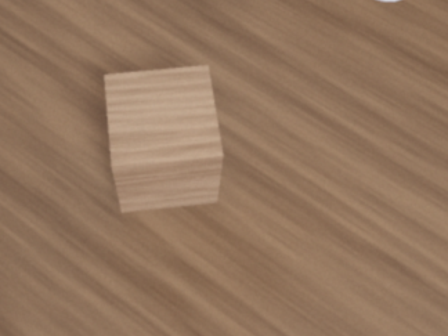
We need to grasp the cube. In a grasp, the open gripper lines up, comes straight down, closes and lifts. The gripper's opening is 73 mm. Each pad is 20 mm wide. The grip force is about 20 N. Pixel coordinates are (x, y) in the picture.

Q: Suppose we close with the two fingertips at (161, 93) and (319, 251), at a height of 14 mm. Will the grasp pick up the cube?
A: No
